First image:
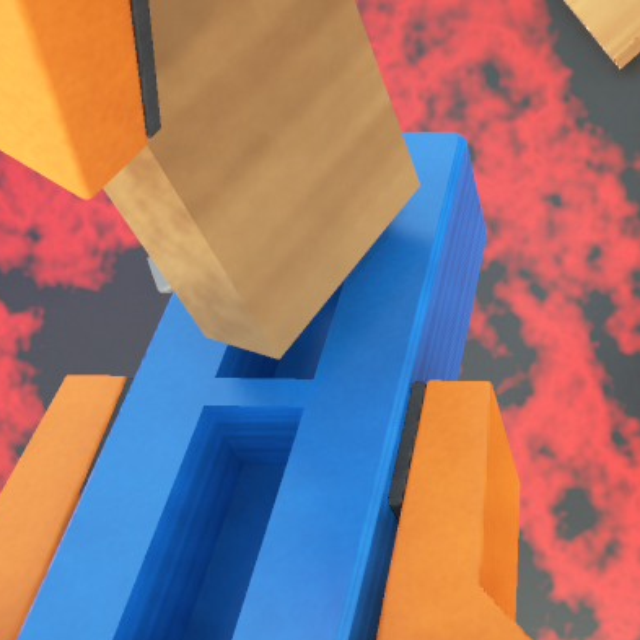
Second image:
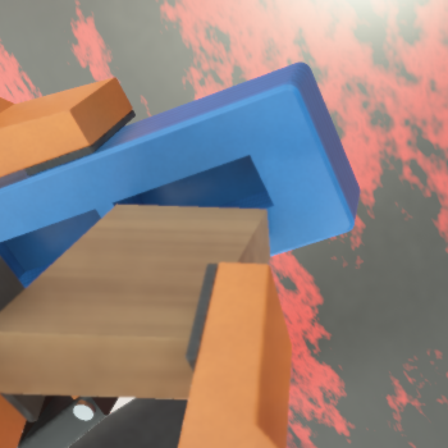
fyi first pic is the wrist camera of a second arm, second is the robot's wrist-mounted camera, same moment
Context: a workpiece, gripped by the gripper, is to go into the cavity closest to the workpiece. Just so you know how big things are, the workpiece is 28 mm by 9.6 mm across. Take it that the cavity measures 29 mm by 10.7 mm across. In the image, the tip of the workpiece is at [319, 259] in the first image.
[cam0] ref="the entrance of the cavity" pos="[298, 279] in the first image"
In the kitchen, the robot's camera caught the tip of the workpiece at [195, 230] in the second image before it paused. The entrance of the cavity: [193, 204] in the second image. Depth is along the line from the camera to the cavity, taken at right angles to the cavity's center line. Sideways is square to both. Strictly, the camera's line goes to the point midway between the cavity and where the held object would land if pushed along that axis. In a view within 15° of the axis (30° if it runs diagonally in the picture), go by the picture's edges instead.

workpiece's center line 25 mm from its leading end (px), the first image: [218, 57]
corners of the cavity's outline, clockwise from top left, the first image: [286, 194], [371, 194], [313, 379], [214, 377]
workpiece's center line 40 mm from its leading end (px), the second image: [118, 333]
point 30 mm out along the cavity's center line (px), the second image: [144, 280]
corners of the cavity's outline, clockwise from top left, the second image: [112, 203], [249, 154], [274, 205], [140, 250]
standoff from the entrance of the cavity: 3.7 mm
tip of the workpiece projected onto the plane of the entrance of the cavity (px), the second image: [200, 222]
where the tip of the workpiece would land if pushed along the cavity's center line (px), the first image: [329, 282]

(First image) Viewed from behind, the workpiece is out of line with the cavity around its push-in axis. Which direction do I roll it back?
Counterclockwise

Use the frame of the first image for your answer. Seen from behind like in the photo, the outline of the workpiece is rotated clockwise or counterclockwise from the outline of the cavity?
clockwise

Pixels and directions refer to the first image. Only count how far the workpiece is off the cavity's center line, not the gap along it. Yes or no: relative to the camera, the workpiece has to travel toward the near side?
No

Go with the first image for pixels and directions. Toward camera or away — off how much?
2.3 mm toward the camera.

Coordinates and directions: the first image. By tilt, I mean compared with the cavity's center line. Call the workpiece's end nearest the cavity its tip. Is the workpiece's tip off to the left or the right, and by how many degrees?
The right, 3°

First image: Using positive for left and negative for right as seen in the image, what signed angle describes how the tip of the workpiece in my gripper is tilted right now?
-3°

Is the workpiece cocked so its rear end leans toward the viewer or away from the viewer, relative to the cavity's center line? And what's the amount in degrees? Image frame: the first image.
away, 2°

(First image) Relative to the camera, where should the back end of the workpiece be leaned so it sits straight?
Toward the camera

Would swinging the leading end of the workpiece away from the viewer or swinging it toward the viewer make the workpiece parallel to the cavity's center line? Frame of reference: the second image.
toward
